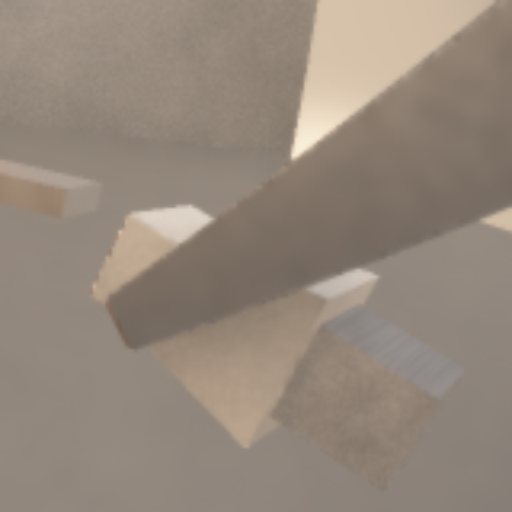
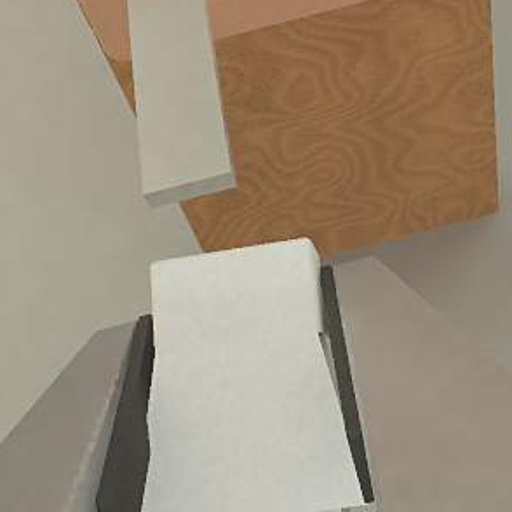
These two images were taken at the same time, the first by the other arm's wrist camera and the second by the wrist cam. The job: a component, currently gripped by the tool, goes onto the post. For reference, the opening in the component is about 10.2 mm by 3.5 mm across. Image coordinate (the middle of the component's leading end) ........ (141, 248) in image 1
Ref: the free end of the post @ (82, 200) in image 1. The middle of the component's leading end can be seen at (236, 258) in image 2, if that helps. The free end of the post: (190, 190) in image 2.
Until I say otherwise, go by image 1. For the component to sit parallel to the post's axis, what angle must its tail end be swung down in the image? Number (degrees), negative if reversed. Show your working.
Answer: Leading end at (141, 248)
30 mm back along its center line: (375, 395)
If it were straight, that would be at (409, 317)
The difference has a component of 83.5 px down in the image
At about 10.0 px/mm, that's 83.5 / 10.0 = 8.4 mm
Its tail end leans asin(8.4 / 30) = 16° that way, so its leading end points up in the image
=> -16
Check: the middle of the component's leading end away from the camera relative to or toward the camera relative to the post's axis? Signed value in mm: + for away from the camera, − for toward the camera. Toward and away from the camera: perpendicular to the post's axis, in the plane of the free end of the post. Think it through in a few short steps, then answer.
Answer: Image 1: leading end at (141, 248), post at (82, 200)
Image 2: leading end at (236, 258), post at (190, 190)
Let g be the gap along the axis, d the offset away from image 1's camera, and s the offset downward in image 1
s ≈ 3.5 mm
In image 1 it looks 7.6 mm out along the axis: 0.93 g + 0.37 d - 0.01 s = 7.6
In image 2 it looks 3.9 mm across the axis (right is positive): 1.0 d - 0.01 s = 3.9
Solving: g = 6.6 mm, d = 3.9 mm
=> 3.9
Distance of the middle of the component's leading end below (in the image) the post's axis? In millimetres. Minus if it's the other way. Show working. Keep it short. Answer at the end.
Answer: Leading end at (141, 248), post at (82, 200)
Gap along the axis ≈ 6.6 mm
Pushed straight on, it lands at (87, 234)
Its miss has a component of 32.0 px down in the image
Scale that way ≈ 9.18 px/mm
Offset = 32.0 / 9.18 = 3.5 mm
=> 3.5
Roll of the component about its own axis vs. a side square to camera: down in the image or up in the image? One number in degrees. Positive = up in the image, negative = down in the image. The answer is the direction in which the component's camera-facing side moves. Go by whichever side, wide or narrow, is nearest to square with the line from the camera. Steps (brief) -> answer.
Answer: Across its leading end, its midline runs from (122, 287) to (161, 207)
Square to the camera, that would run from (117, 287) to (165, 208)
So it's rolled about 17° down in the image
=> -17
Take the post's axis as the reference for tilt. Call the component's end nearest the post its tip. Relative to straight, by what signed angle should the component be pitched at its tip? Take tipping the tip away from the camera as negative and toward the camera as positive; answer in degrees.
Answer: +2°
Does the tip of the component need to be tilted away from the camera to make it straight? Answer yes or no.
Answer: no
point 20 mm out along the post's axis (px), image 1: (258, 243)
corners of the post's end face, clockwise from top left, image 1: (66, 189), (101, 182), (97, 210), (61, 218)
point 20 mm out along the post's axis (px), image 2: (214, 384)
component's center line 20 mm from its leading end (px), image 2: (259, 481)
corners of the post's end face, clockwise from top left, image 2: (143, 194), (231, 171), (237, 186), (150, 208)
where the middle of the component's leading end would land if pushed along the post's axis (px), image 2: (228, 201)
